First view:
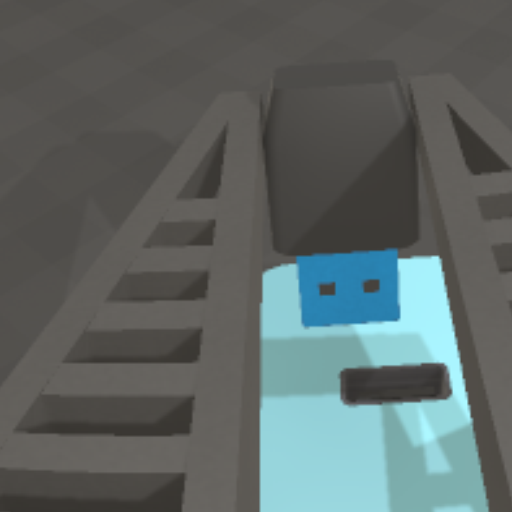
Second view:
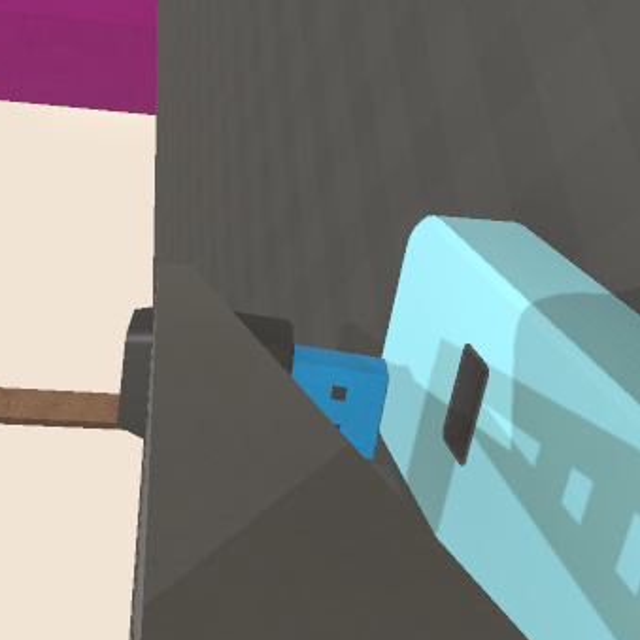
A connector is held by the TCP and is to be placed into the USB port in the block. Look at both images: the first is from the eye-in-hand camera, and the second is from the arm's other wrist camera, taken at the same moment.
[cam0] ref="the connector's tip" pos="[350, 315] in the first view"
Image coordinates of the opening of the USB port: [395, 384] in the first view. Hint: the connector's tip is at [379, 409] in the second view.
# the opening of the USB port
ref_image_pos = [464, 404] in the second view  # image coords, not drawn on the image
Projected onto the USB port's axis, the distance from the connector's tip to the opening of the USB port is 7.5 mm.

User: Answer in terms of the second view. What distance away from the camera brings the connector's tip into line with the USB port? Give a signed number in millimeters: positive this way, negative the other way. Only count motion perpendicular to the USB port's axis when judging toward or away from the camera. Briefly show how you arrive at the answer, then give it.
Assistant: The second view: tip at [379, 409], USB port at [464, 404]
The first view: tip at [350, 315], USB port at [395, 384]
Let g be the gap along the axis, d the offset away from the second view's camera, and s the offset downward in the second view
s ≈ 1.1 mm
In the second view it looks 10.2 mm out along the axis: 0.88 g + 0.47 d = 10.2
In the first view it looks -5.8 mm across the axis (right is positive): -0.64 d - 0.77 s = -5.8
Solving: g = 7.5 mm, d = 7.7 mm
So: -7.7

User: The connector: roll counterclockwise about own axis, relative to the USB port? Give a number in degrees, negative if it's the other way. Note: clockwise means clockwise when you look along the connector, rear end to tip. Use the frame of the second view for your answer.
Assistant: 1

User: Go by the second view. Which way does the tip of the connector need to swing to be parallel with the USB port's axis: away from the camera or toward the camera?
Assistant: Away
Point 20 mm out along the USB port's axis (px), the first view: [398, 276]
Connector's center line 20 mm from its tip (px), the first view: [341, 175]
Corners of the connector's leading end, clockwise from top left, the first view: [302, 309], [396, 302], [400, 321], [302, 328]
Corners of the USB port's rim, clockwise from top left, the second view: [467, 346], [487, 370], [462, 462], [444, 435]
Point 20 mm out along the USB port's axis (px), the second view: [303, 395]
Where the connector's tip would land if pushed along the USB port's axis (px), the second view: [435, 412]
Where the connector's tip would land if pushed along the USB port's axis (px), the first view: [351, 353]
